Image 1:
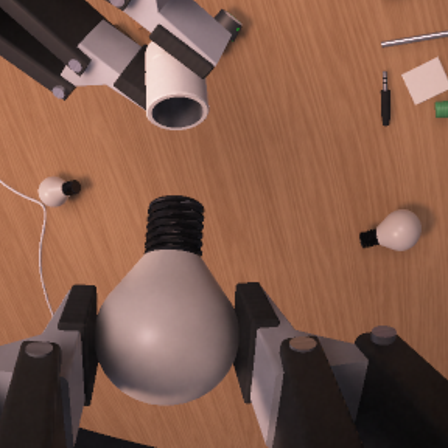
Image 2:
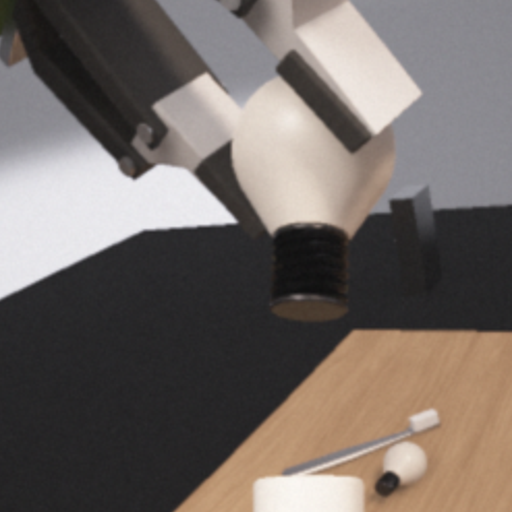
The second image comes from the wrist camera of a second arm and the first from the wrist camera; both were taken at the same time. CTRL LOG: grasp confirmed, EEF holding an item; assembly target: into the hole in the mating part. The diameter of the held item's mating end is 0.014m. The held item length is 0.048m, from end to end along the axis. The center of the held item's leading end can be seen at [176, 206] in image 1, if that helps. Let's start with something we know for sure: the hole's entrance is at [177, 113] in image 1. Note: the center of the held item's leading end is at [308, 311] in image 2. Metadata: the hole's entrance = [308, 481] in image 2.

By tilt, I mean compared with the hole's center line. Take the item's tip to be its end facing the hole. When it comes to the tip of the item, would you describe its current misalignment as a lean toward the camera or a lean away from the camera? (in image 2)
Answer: Away
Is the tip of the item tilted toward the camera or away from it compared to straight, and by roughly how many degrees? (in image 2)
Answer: Away from the camera, 4°
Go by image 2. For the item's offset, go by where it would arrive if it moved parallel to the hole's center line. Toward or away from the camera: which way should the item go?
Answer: Away from the camera
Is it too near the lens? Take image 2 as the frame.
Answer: Yes
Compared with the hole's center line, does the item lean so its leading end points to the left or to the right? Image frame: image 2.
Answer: Left
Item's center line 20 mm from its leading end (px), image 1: [170, 284]
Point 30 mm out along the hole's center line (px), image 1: [182, 210]
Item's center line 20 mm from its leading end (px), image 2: [312, 207]
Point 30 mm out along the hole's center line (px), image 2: [307, 310]
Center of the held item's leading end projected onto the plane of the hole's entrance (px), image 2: [310, 480]
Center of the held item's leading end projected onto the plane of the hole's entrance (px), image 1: [172, 111]
